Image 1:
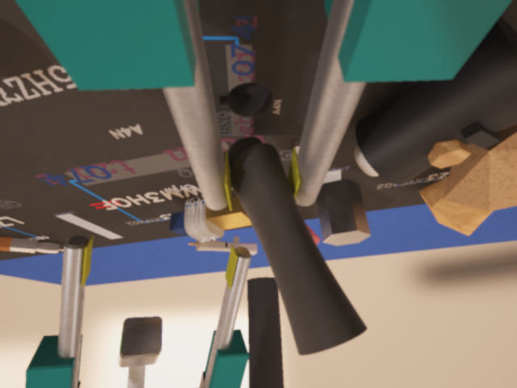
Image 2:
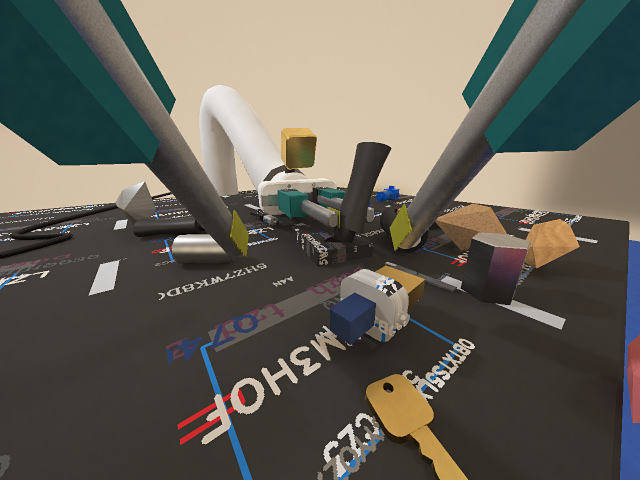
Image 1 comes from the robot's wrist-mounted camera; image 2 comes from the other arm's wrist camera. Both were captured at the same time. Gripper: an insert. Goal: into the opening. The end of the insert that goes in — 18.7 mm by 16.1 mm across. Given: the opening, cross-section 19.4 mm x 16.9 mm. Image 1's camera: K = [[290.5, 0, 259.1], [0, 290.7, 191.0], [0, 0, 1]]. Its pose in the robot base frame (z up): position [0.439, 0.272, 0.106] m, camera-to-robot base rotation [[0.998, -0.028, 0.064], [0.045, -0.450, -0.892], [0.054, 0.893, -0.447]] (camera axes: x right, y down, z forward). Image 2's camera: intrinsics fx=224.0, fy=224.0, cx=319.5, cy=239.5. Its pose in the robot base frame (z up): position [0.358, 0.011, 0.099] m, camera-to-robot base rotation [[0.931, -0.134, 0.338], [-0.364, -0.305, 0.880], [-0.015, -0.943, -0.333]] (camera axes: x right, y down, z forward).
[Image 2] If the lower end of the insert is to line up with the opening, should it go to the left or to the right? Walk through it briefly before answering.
Tip at [343, 239], opening at [335, 239]
Gap along the axis ≈ 6.6 mm
Pushed straight in, it lands at [342, 247]
Its miss has a component of 7.6 px to the right
Scale that way ≈ 1.11 px/mm
Offset = 7.6 / 1.11 = 6.8 mm
Final answer: Left

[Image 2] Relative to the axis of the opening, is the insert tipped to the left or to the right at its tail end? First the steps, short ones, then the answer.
Tip at [343, 239]
50 mm back along its center line: [362, 181]
If it were straight, that would be at [344, 178]
The difference has a component of 18.3 px to the right
At about 1.28 px/mm, that's 18.3 / 1.28 = 14.3 mm
Its tail end leans asin(14.3 / 50) = 17° that way, so its tip points to the left
Final answer: Right

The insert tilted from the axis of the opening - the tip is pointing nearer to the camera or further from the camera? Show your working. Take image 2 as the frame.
If it were straight, the insert would be seen about 71° from end-on
It's seen about 80° from end-on
Its tail end leans 80 - 71 = 9° further from the camera, so its tip points nearer to the camera
Final answer: Nearer

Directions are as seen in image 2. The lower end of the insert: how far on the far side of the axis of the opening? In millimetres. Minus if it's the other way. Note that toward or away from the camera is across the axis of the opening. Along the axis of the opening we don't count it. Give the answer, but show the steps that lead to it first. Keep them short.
Image 2: tip at [343, 239], opening at [335, 239]
Image 1: tip at [244, 149], opening at [250, 101]
Let g be the gap along the axis, d the offset away from image 2's camera, and s the offset to the right in image 2
s ≈ 6.9 mm
In image 2 it looks -0.3 mm out along the axis: 0.94 g + 0.33 d - 0.01 s = -0.3
In image 1 it looks 18.9 mm out along the axis: 0.72 g - 0.6 d + 0.34 s = 18.9
Solving: g = 6.6 mm, d = -19.6 mm
Final answer: -19.6
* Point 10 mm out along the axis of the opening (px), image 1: [251, 122]
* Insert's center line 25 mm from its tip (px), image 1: [266, 199]
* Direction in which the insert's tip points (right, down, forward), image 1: [-0.37, -0.83, 0.41]
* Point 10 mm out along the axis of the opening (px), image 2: [335, 229]
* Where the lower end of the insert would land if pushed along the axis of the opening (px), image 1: [243, 136]
